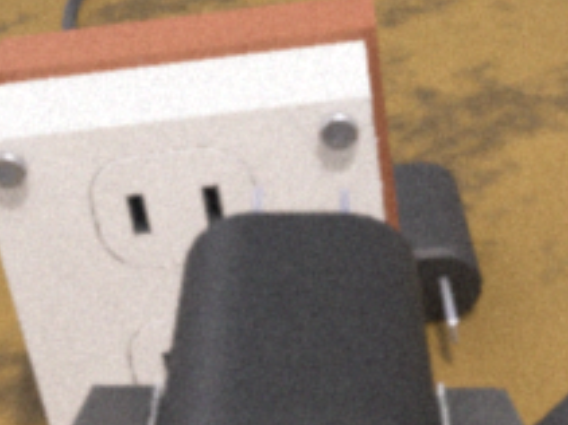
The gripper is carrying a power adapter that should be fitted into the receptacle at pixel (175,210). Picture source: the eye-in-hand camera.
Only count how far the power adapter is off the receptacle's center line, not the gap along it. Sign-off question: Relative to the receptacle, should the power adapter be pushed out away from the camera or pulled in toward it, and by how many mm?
Out away from the camera, 14 mm
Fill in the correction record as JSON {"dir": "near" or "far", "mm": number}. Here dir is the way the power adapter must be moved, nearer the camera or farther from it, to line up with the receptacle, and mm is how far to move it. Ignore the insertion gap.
{"dir": "far", "mm": 14}
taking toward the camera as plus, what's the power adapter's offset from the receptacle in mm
+14 mm
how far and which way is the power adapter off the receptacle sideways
20 mm right
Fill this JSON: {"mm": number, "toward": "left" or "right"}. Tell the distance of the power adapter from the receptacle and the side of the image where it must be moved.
{"mm": 20, "toward": "left"}
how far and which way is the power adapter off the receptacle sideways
20 mm right
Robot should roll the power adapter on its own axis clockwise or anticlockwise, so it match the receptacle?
anticlockwise
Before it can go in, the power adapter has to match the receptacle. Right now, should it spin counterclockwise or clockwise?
counterclockwise
